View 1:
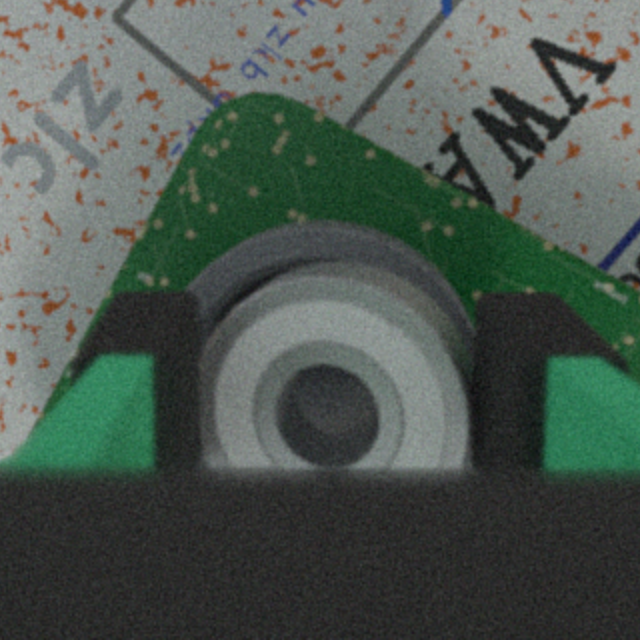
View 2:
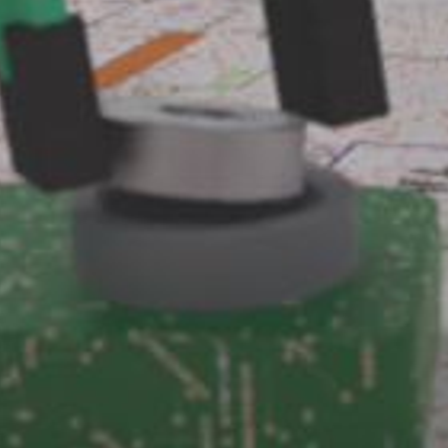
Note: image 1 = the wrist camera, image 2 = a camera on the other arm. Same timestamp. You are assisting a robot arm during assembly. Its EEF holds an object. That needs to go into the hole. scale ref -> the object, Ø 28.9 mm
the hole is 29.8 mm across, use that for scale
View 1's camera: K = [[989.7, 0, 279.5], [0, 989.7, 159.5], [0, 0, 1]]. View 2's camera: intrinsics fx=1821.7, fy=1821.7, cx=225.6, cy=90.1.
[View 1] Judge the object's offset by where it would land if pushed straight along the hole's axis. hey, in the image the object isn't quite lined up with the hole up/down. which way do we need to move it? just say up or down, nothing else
down

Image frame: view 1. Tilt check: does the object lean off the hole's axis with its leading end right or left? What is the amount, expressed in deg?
Right, 9°

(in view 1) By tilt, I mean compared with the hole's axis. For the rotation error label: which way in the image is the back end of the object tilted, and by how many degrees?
Left, 9°

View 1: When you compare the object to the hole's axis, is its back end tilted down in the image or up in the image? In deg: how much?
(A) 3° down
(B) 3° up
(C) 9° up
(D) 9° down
A

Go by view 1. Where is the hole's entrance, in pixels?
[317, 396]

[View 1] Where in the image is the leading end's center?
[343, 390]

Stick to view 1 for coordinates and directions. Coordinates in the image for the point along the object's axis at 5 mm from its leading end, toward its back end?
[334, 404]

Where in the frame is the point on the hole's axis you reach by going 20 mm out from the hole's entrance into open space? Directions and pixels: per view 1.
[302, 451]

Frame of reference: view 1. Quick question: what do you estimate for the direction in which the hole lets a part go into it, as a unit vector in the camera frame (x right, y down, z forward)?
[0.11, -0.02, 0.99]

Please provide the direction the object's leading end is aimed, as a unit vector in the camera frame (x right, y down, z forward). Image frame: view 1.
[0.25, -0.08, 0.96]

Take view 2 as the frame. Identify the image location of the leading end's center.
[193, 178]

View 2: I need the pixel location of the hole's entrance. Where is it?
[212, 191]

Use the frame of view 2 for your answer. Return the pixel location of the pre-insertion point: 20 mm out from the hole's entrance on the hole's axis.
[206, 44]

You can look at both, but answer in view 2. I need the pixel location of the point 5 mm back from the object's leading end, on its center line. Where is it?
[196, 141]

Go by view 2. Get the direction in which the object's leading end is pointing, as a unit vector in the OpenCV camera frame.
[-0.09, 0.99, 0.11]

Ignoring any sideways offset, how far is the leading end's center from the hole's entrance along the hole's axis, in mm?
2.5 mm

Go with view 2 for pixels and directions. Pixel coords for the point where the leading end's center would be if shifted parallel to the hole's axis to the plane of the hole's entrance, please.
[193, 196]

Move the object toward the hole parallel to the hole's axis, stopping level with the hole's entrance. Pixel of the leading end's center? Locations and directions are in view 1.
[344, 384]

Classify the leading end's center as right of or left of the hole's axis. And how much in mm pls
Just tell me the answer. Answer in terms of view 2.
Left, 2.5 mm

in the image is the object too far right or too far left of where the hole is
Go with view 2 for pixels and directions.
too far left
